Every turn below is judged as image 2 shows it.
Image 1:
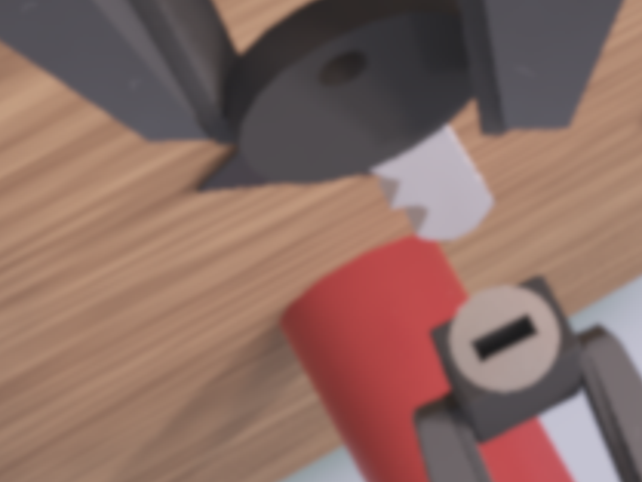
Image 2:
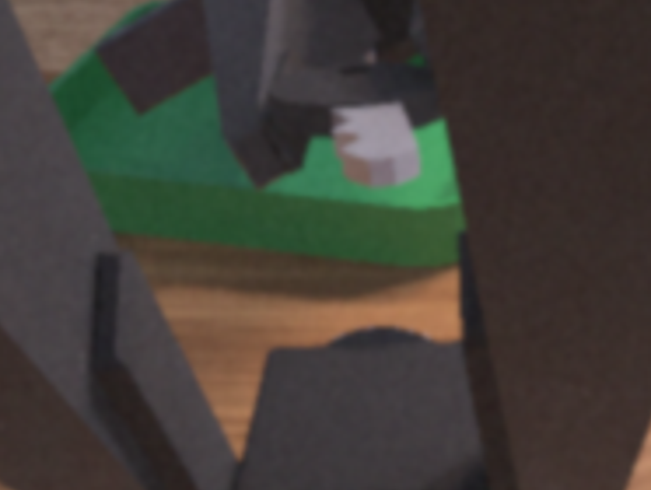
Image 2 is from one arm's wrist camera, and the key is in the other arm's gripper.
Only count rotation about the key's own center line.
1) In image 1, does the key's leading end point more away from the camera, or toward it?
away
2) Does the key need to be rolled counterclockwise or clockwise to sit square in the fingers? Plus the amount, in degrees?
counterclockwise, 26 degrees
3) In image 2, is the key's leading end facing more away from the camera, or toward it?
toward
